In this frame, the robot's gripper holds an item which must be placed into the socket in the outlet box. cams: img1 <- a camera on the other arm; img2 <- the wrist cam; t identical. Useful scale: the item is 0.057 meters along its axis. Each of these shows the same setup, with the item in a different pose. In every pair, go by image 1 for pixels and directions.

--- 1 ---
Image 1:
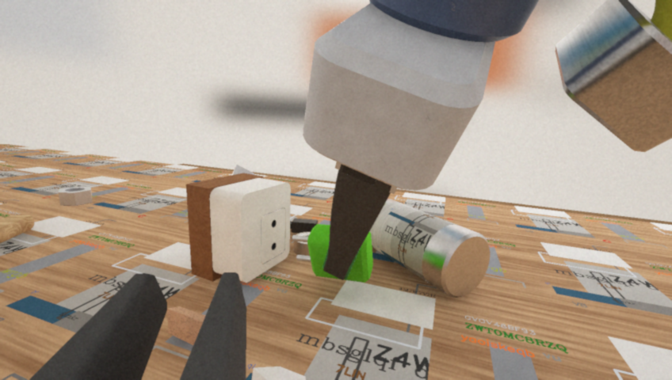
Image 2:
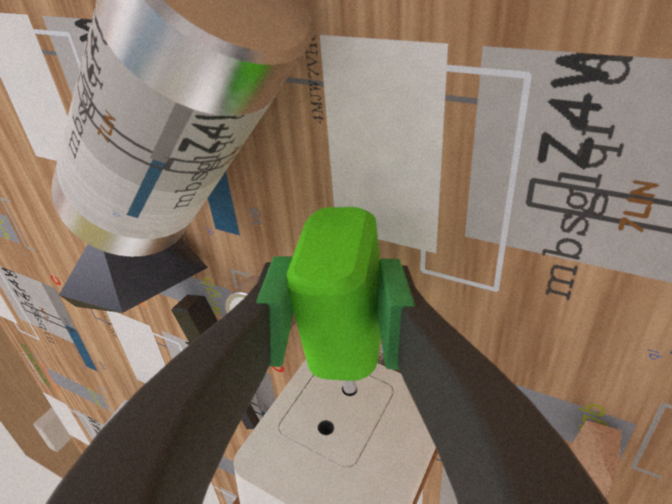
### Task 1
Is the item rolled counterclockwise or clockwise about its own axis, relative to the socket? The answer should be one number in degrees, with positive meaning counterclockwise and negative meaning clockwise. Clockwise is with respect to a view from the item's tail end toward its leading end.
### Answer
18

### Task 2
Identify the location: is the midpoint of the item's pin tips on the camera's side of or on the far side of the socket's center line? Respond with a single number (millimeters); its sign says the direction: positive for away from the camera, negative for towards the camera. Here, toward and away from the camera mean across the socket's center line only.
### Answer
-0.7

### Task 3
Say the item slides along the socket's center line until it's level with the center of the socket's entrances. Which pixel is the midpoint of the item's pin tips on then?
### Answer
[271, 241]

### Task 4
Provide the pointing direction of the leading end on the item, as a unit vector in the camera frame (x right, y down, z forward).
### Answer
[-0.95, -0.05, 0.30]

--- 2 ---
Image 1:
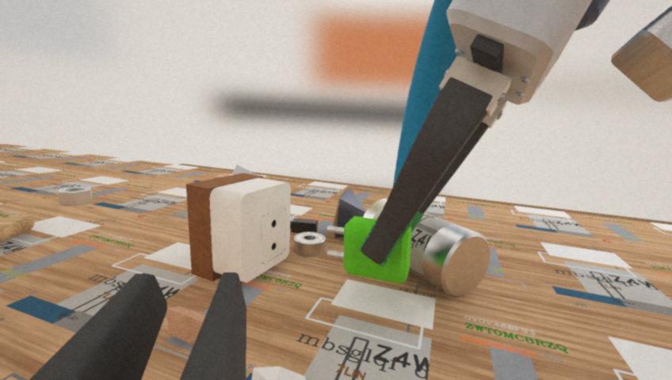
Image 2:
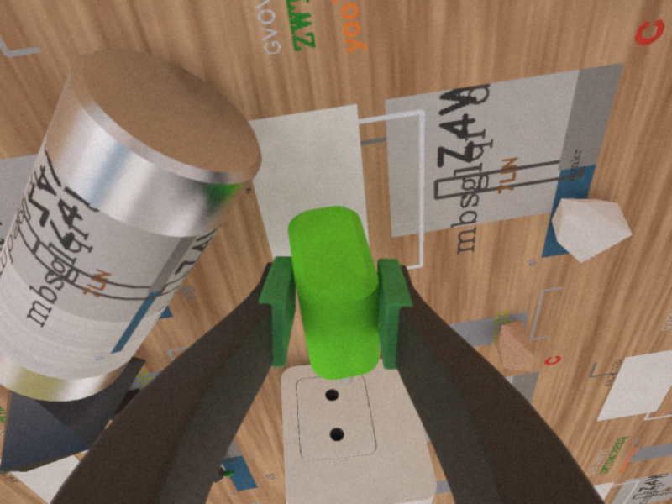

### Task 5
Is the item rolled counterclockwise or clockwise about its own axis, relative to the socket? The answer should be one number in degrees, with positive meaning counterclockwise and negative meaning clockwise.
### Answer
3

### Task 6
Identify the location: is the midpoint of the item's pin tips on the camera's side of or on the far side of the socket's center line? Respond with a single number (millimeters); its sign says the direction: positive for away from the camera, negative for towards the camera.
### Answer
-4.0

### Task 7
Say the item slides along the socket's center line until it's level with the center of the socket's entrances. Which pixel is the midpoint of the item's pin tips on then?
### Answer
[272, 227]

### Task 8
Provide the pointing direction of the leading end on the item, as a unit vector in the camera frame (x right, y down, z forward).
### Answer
[-0.93, -0.10, 0.36]

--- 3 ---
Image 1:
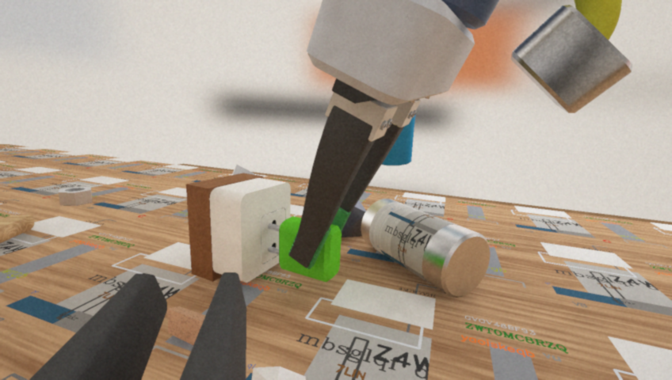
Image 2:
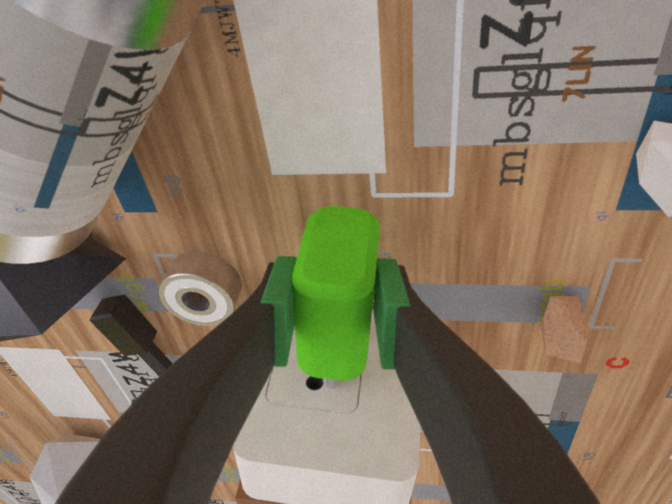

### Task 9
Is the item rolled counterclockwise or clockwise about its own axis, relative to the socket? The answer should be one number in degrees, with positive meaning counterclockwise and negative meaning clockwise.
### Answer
0

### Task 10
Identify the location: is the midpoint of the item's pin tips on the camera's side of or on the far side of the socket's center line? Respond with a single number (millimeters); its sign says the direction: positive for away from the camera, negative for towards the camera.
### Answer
-5.4

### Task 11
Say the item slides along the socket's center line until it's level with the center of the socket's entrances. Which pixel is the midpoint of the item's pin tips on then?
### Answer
[269, 237]

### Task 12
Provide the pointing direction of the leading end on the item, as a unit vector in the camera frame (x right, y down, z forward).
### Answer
[-0.89, -0.15, 0.43]
